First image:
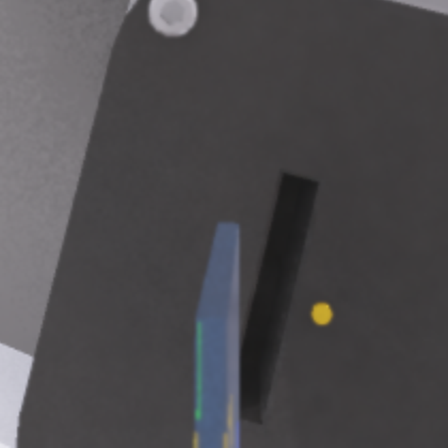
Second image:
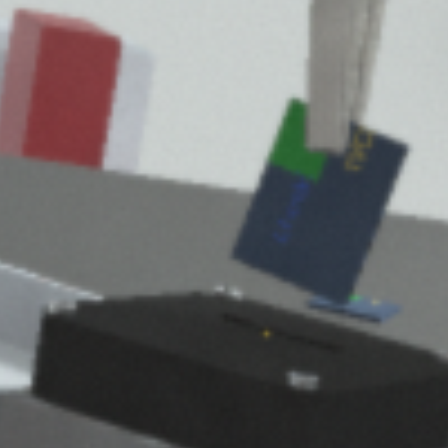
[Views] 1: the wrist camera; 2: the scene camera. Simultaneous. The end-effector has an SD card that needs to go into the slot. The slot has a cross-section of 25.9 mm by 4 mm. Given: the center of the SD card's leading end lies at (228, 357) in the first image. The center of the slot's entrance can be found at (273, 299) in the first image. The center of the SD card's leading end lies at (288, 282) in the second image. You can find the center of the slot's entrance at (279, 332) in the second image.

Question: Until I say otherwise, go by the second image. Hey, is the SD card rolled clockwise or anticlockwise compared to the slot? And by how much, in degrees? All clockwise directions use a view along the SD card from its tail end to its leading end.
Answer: 14.0° anticlockwise
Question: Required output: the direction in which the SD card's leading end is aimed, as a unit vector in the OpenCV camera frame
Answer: [-0.35, 0.90, 0.25]
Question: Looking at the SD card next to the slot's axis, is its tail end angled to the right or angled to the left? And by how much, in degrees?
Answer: 10.5° right
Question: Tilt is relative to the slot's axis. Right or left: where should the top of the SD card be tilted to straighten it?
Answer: left
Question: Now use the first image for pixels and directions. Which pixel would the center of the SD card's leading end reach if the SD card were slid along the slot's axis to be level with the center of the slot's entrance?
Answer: (228, 313)
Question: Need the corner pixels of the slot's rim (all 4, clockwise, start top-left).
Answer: (283, 173), (319, 183), (262, 427), (225, 417)
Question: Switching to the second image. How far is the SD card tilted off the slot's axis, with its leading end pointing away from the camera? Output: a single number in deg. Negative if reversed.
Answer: 0.8
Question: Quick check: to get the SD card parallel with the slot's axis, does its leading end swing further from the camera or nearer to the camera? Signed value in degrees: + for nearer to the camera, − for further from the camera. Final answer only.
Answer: 0.8
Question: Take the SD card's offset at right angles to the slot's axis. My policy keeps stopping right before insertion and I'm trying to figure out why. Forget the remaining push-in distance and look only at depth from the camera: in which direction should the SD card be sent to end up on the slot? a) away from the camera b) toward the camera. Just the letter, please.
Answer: b
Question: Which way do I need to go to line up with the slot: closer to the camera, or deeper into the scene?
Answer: Closer to the camera.
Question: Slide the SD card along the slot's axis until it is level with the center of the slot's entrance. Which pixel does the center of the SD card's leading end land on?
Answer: (279, 327)
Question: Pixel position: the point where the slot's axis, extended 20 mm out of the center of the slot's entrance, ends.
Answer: (299, 226)
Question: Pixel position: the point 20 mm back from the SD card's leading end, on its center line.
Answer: (327, 182)
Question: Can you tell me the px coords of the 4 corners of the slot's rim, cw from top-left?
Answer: (216, 316), (227, 314), (344, 349), (333, 350)
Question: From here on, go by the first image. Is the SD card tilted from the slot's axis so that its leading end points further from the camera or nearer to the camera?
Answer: further
